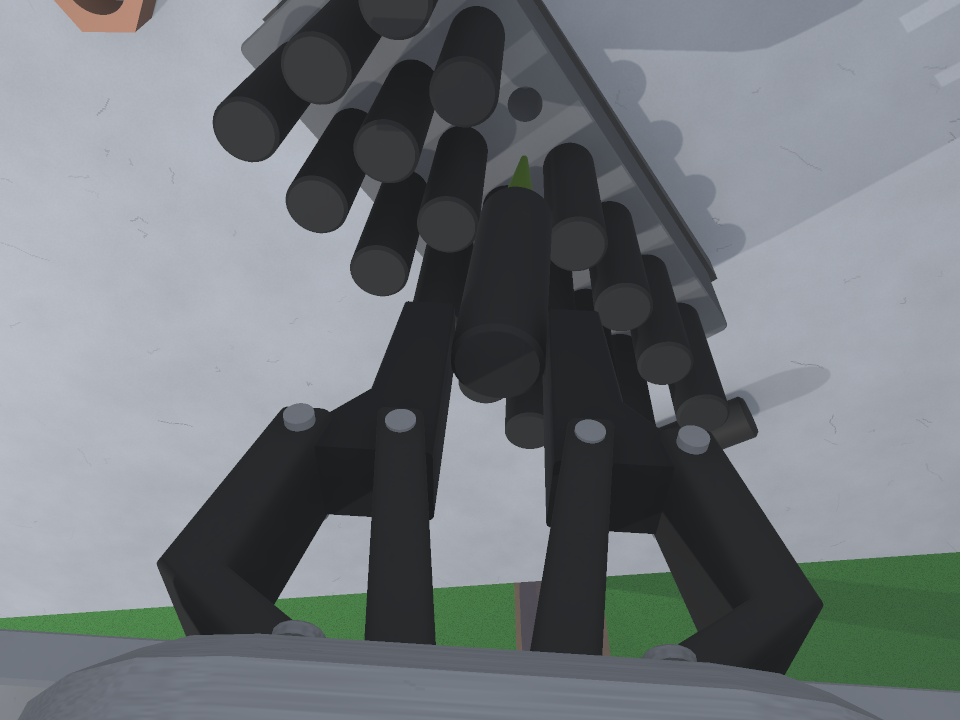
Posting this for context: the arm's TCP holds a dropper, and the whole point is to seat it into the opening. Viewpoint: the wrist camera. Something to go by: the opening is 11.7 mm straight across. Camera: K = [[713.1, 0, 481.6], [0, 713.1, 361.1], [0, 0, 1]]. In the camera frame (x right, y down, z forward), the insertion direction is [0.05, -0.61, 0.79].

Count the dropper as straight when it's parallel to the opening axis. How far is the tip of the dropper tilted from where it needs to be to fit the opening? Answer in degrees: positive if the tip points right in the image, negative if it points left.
+3°

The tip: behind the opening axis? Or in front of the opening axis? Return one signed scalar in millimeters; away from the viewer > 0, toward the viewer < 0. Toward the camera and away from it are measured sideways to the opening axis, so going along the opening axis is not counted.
+1.1

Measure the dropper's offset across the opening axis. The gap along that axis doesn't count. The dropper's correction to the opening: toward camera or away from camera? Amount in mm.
Toward camera, 1.1 mm.

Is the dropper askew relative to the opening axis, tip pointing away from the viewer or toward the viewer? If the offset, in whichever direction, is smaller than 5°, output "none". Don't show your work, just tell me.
none
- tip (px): [524, 158]
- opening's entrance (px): [525, 104]
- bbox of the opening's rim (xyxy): [507, 86, 542, 121]
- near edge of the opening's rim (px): [525, 86]
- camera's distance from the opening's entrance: 25.4 cm
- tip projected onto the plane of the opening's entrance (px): [524, 107]
